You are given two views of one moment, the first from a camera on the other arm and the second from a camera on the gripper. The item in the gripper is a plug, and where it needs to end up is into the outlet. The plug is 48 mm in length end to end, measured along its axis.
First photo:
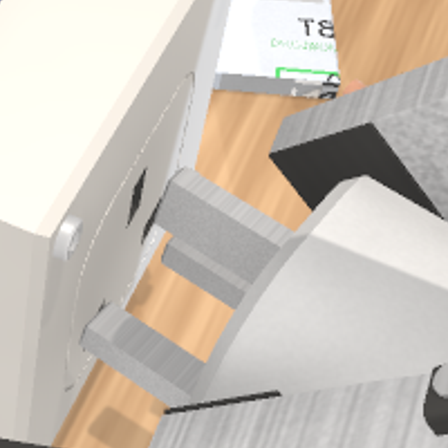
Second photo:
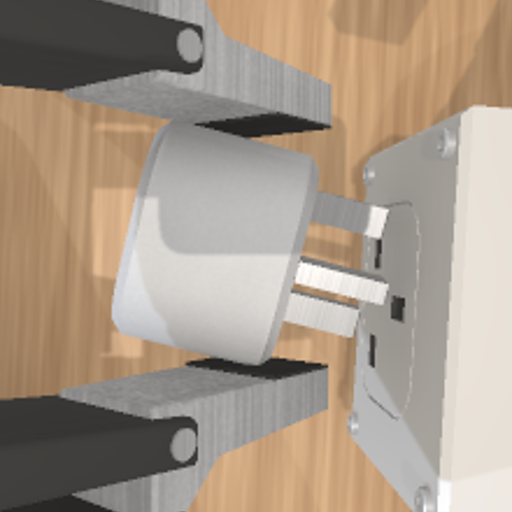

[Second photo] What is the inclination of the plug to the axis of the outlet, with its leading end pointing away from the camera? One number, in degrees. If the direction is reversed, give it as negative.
-3
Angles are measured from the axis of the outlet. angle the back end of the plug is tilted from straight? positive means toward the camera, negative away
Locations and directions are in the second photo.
-3°
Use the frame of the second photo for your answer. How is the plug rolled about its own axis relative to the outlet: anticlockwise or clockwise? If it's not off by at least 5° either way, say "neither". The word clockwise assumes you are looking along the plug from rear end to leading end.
Clockwise
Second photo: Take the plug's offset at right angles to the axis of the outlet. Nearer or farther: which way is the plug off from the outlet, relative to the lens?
Nearer
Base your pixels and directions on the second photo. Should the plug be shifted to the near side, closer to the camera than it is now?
No
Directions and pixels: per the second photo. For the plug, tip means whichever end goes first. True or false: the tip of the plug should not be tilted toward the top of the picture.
False
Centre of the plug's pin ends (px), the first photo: (152, 232)
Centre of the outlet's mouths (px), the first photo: (130, 231)
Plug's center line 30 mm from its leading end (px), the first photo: (346, 355)
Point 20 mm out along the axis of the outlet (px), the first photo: (263, 284)
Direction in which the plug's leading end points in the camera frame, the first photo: [-0.79, -0.50, 0.35]
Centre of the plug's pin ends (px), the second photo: (378, 282)
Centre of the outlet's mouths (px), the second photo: (387, 305)
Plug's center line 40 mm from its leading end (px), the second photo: (182, 232)
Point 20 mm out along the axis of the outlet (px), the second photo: (293, 300)
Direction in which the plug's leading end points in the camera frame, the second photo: [0.97, 0.25, 0.05]
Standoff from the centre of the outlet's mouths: 4.3 mm
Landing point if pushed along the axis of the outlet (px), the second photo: (399, 283)
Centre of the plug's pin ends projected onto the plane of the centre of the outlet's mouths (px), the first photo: (123, 221)
